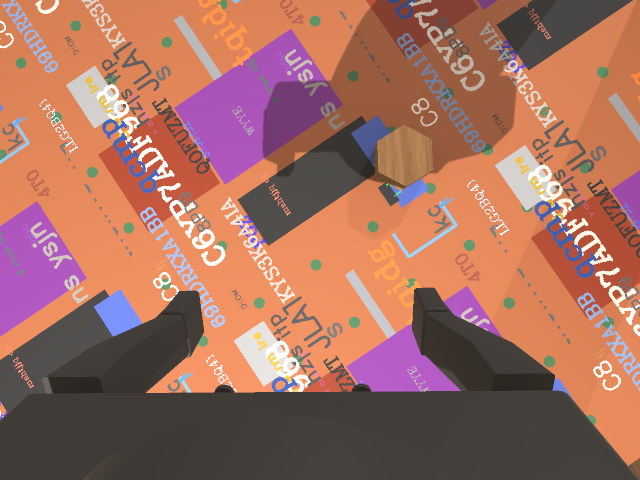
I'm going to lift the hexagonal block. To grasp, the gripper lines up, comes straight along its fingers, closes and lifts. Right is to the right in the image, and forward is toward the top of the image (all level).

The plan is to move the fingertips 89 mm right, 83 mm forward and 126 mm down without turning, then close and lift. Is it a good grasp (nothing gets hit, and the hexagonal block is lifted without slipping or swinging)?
No
